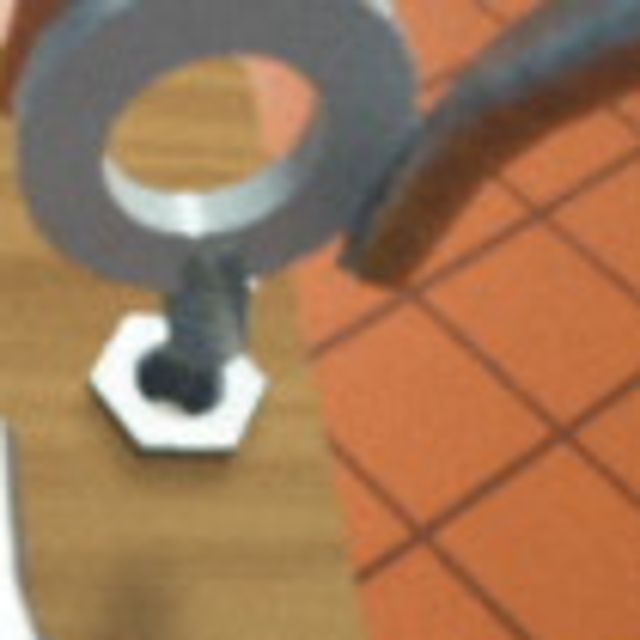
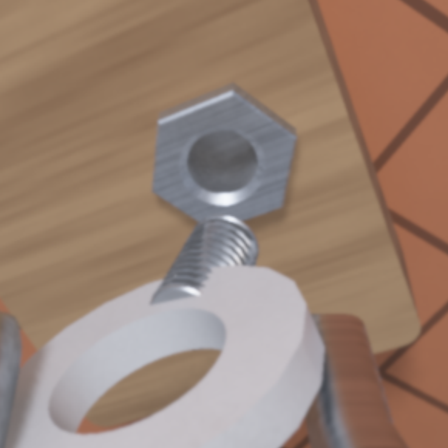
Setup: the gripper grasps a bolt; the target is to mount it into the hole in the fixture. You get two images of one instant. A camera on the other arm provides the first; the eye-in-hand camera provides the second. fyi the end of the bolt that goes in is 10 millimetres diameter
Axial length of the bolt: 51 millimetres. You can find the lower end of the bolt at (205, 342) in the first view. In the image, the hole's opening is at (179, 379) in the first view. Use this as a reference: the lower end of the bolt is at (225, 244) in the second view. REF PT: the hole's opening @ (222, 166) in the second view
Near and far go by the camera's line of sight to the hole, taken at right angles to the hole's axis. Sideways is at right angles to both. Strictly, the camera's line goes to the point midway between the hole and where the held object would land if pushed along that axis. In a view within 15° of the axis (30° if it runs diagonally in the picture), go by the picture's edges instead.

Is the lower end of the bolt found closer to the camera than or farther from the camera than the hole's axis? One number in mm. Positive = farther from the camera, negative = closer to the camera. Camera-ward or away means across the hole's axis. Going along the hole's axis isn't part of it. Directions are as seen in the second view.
+4
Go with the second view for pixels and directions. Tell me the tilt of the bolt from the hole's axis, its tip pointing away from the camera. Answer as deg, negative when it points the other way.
+1
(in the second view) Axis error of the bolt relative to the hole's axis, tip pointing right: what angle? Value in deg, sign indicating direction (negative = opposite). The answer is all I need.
+15
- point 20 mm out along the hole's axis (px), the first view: (221, 280)
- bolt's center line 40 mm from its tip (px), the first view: (210, 55)
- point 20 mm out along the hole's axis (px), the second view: (217, 241)
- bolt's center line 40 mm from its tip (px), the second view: (116, 443)
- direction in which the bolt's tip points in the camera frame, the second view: [0.33, -0.60, 0.73]
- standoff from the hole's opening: 14 mm
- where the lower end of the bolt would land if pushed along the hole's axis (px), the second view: (228, 193)
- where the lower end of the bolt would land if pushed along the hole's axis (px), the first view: (177, 408)
